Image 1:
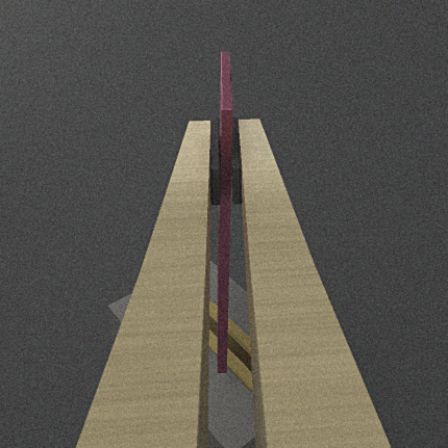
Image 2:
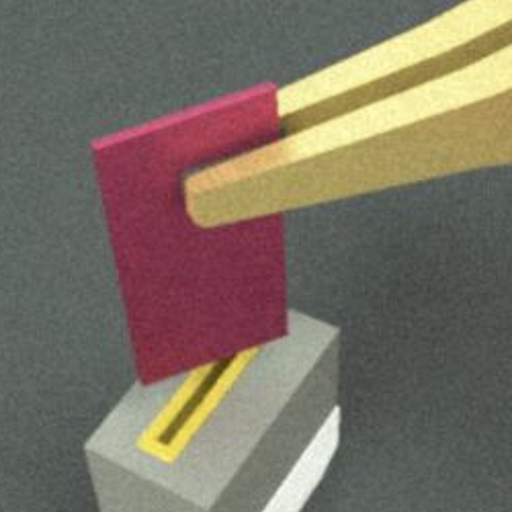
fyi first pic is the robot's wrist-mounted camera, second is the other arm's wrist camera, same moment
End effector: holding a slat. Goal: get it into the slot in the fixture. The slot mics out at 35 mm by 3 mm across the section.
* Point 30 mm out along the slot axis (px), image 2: (195, 294)

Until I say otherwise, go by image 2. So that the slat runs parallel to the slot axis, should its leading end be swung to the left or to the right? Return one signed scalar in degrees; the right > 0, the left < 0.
-1.2
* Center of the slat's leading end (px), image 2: (214, 358)
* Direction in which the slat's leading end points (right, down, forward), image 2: [0.16, 0.62, 0.77]
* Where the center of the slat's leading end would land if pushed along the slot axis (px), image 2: (215, 375)

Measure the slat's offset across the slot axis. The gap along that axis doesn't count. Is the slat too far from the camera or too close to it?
Too far from the camera, by 2.5 mm.

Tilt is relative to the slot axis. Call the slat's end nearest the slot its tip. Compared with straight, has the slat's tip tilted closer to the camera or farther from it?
Closer to the camera.

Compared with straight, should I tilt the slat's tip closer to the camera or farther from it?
Farther from the camera.
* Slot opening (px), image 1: (215, 326)
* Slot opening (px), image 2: (205, 385)
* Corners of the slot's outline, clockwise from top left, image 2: (240, 330), (251, 335), (167, 444), (155, 438)
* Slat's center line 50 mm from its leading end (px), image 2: (192, 181)
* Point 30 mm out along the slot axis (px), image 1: (212, 229)
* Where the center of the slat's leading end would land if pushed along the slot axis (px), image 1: (222, 335)
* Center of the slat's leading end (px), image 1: (221, 316)
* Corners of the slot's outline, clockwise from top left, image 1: (174, 292), (183, 287), (263, 365), (253, 372)

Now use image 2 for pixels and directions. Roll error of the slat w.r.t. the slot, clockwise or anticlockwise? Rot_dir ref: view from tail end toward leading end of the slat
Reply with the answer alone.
Clockwise

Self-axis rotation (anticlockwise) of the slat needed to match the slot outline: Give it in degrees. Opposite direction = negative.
36.0

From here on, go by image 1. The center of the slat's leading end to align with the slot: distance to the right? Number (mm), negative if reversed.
-1.6

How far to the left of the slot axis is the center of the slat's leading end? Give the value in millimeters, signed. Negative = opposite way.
-1.6
